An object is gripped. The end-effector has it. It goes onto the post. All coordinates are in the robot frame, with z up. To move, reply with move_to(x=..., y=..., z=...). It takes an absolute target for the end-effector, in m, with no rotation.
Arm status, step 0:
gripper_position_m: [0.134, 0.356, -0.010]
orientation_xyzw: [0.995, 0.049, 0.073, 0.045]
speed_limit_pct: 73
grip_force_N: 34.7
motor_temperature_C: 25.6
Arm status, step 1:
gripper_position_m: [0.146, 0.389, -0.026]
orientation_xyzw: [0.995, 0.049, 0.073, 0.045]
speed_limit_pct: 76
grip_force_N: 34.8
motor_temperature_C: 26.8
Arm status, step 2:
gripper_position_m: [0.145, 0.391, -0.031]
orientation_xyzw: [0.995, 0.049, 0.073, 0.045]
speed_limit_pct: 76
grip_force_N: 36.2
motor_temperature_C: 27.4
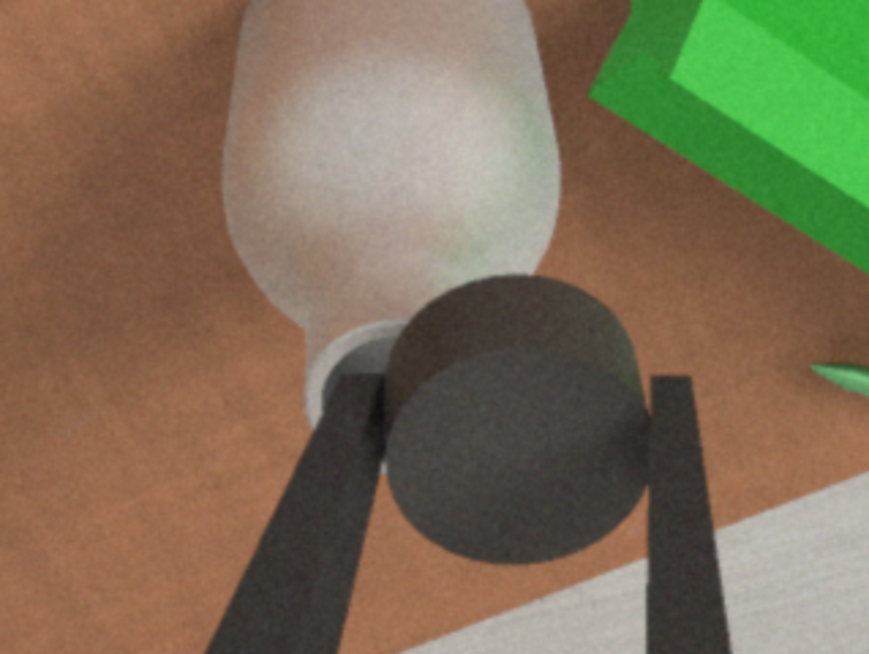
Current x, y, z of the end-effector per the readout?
[0.145, 0.391, -0.031]
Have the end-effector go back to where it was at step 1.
move_to(x=0.146, y=0.389, z=-0.026)
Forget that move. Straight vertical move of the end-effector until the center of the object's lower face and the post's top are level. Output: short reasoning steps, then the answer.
Now at [0.145, 0.391, -0.031]
Move by [0.000, 0.000, -0.009]
x: 0.145 + 0.000 = 0.145
y: 0.391 + 0.000 = 0.391
z: -0.031 - 0.009 = -0.040
=> move_to(x=0.145, y=0.391, z=-0.040)
